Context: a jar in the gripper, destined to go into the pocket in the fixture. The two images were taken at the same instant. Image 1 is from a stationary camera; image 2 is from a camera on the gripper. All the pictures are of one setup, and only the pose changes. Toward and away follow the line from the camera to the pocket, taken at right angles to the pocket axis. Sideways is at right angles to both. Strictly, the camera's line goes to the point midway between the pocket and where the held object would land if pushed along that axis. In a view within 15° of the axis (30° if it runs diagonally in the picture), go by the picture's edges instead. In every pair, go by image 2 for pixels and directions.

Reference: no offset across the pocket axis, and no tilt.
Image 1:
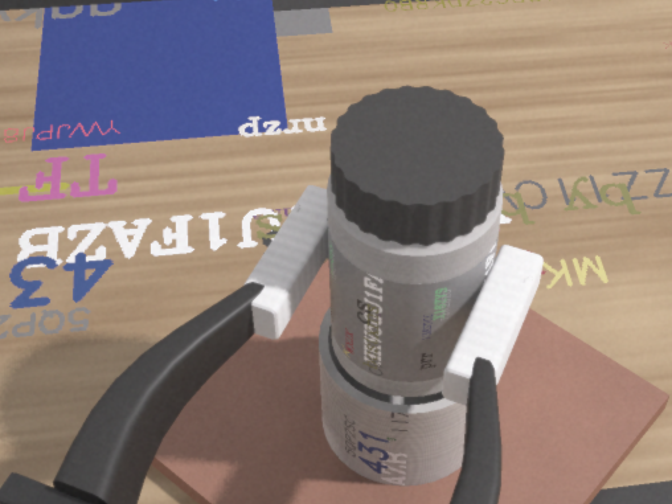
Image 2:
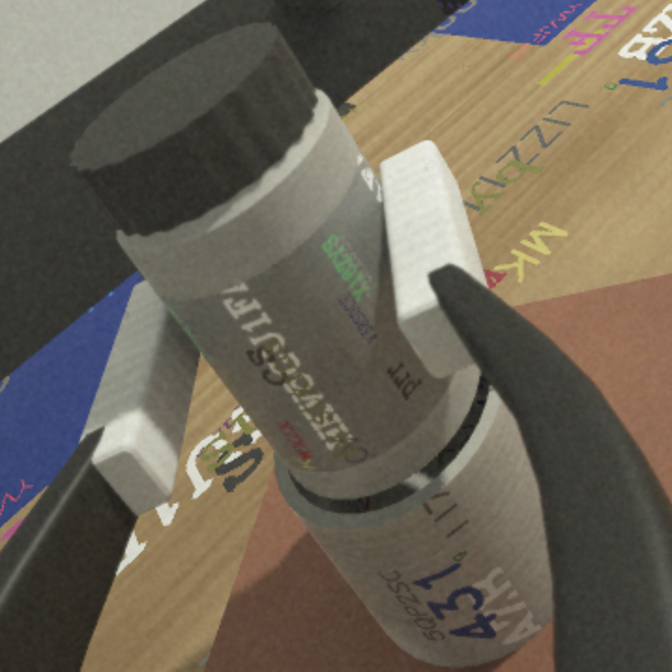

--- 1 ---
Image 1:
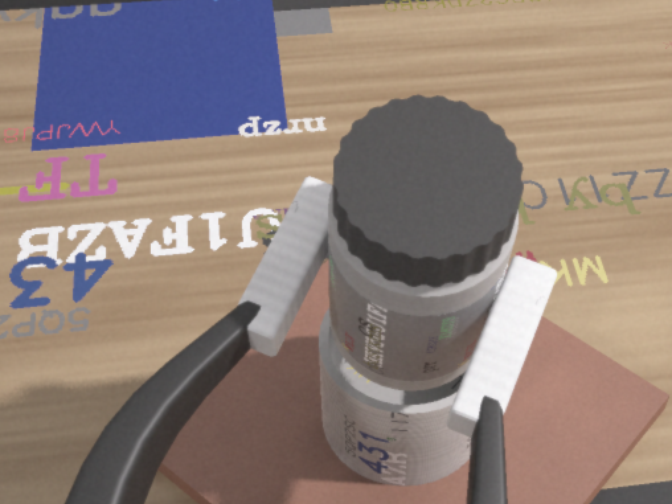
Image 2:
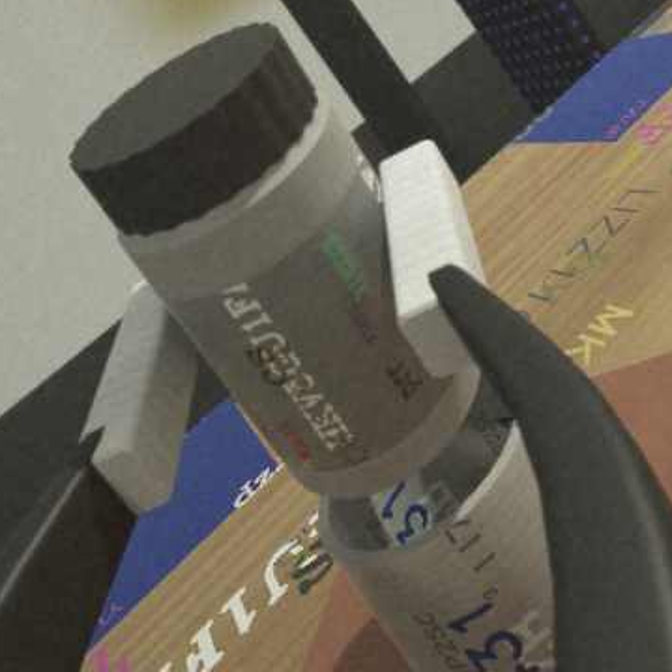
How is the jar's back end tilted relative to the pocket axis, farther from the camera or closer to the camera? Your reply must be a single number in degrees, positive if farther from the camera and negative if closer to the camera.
-14
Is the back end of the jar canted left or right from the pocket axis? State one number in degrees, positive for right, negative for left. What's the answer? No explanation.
1
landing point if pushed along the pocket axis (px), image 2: (426, 458)

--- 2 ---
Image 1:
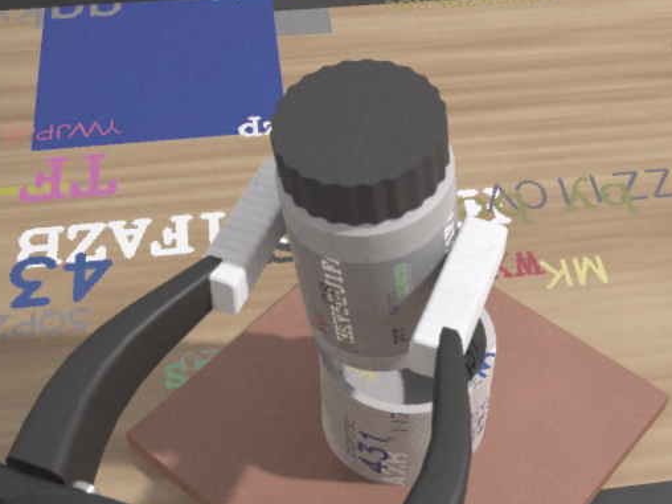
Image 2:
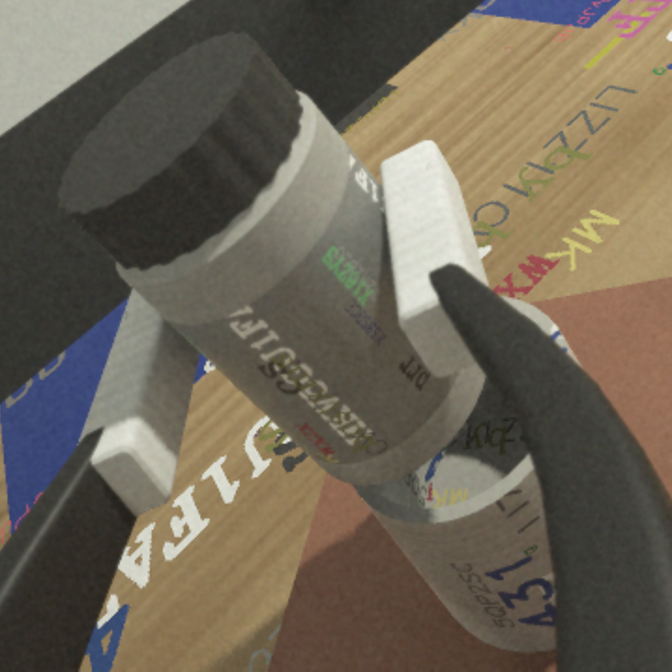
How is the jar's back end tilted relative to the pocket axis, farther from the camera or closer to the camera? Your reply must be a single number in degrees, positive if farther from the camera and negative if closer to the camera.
-3
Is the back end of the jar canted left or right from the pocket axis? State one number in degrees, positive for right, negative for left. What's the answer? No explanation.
-6
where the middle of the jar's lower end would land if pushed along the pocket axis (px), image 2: (418, 406)

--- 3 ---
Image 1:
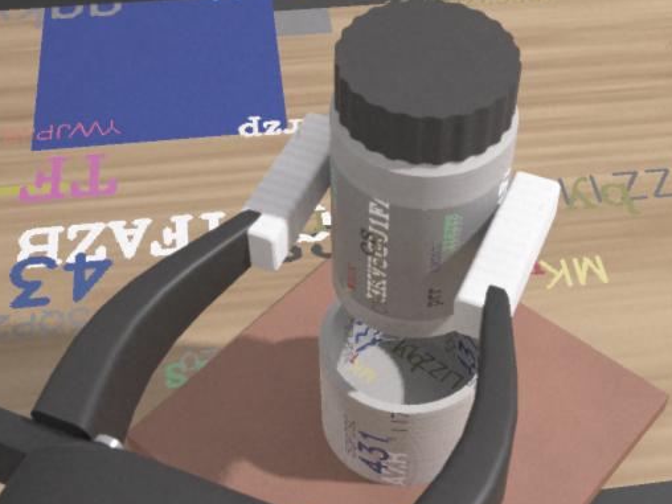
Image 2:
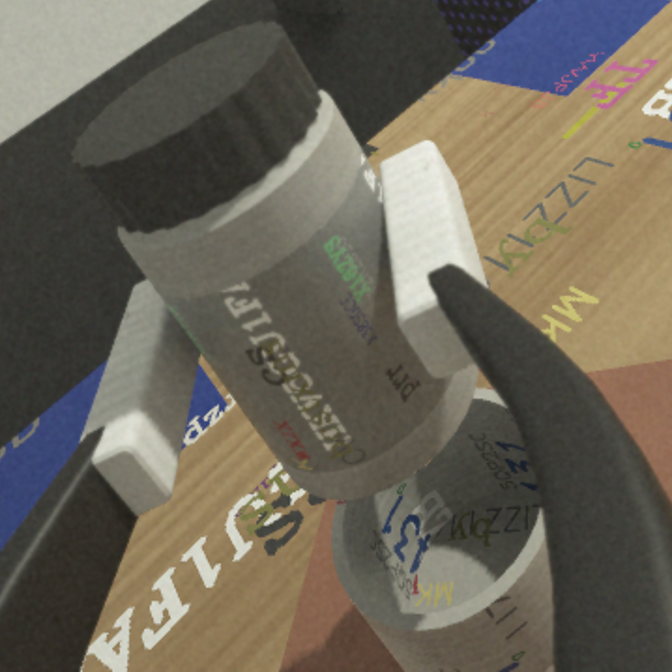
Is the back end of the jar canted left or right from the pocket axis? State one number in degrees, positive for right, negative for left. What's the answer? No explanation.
1
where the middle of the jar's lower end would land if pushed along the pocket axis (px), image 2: (441, 490)
